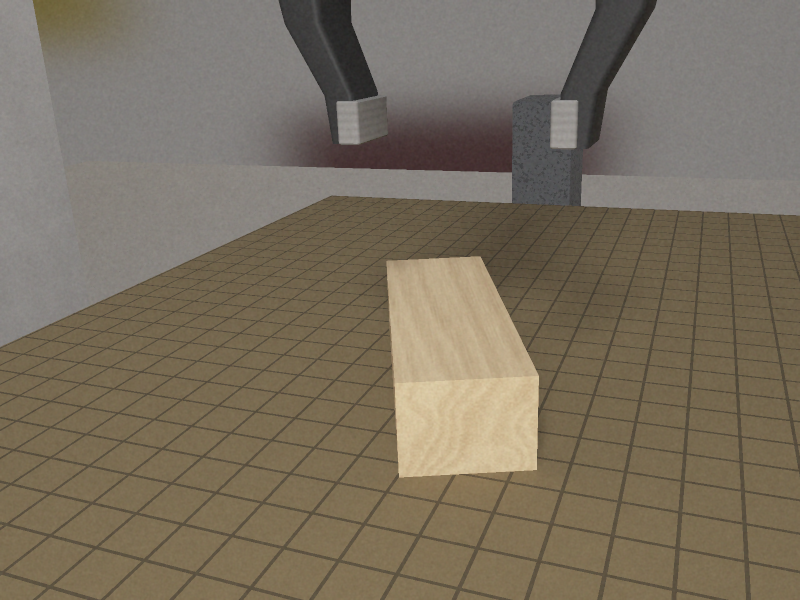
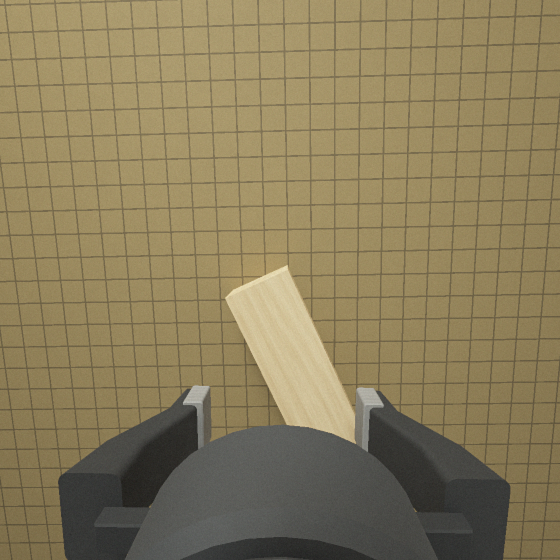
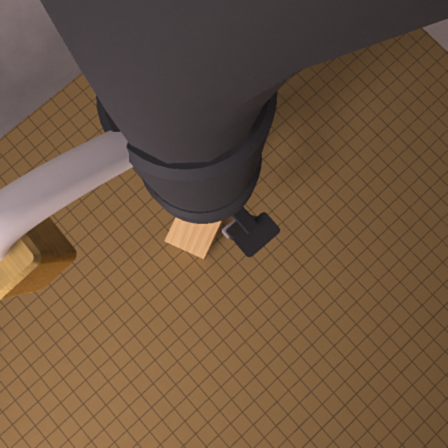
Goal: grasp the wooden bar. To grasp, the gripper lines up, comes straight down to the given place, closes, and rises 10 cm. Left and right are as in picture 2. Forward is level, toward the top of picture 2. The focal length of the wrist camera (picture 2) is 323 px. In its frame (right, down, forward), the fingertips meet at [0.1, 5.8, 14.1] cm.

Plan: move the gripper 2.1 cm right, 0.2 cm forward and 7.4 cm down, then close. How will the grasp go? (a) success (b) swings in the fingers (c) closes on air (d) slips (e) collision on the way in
e

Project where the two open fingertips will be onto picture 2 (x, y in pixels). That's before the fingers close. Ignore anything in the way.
[267, 349] and [362, 350]

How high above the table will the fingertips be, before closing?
1.9 cm

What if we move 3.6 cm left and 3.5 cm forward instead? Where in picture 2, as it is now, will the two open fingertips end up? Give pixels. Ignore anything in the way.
[125, 333] and [273, 335]

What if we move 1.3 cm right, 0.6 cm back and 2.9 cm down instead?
[247, 393] and [366, 394]

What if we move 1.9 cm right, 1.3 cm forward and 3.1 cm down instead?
[259, 358] and [379, 360]

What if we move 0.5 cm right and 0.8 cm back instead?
[222, 428] and [365, 430]

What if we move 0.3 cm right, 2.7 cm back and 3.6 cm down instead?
[232, 422] and [344, 424]

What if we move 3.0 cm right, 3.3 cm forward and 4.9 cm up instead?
[277, 393] and [508, 396]
